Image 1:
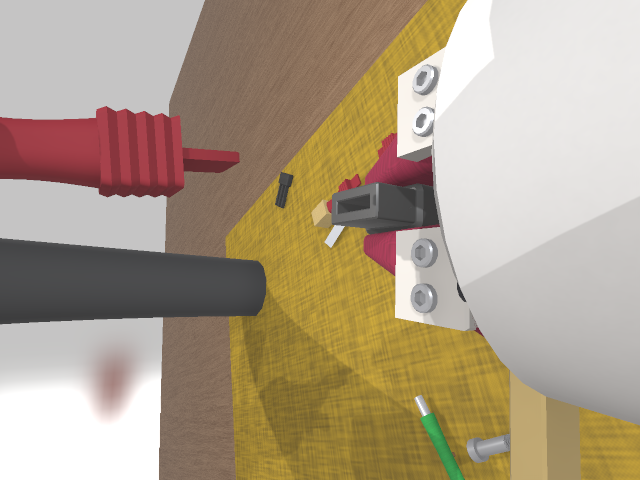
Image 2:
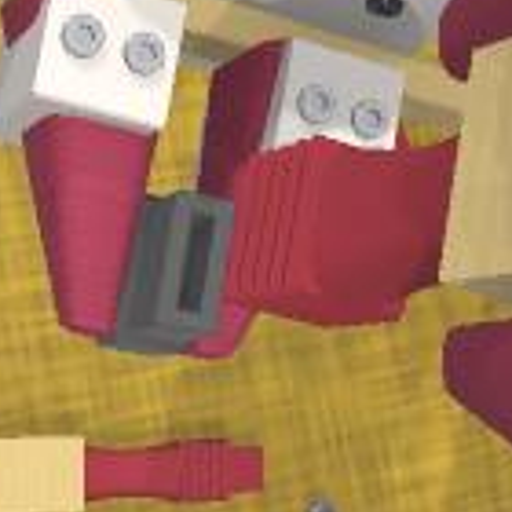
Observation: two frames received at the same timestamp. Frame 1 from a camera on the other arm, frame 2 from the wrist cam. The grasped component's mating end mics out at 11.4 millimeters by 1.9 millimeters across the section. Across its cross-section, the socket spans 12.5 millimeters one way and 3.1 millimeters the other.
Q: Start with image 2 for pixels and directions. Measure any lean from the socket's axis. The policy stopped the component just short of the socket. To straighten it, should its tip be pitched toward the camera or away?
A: Its tip should be pitched away from the camera.
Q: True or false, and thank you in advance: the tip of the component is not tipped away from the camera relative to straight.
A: True
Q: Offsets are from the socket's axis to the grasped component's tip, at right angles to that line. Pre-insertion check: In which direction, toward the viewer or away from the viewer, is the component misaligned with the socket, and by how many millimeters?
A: Toward the viewer, 6.7 mm
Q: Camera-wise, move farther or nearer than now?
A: Farther
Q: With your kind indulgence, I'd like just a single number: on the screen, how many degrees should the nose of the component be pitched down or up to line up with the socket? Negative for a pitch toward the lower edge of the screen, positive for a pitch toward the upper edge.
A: -4°
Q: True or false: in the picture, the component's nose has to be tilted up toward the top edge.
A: False
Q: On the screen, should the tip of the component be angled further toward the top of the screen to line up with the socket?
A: No
